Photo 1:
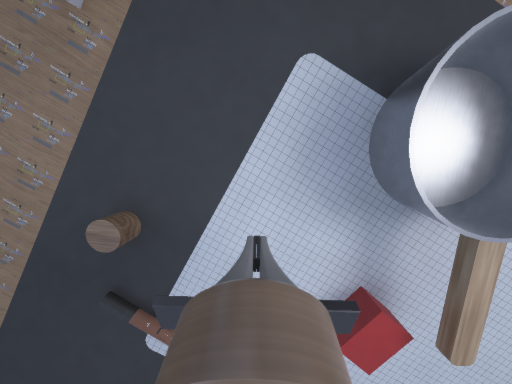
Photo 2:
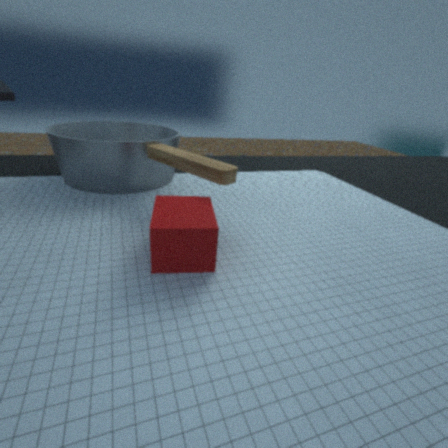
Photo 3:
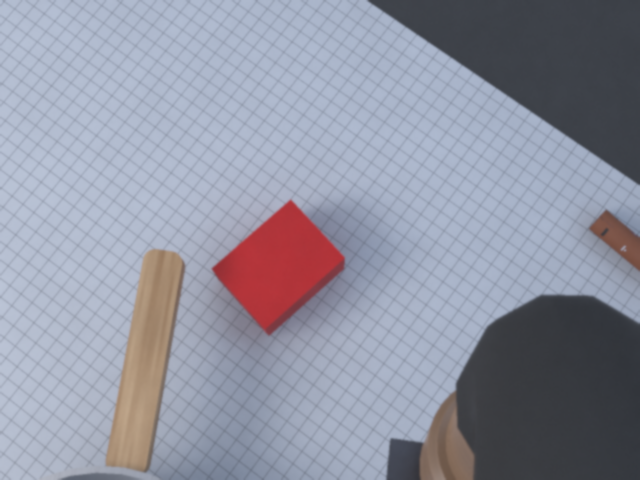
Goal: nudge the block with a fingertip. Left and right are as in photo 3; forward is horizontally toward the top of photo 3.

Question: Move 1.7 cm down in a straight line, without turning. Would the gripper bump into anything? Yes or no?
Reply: No
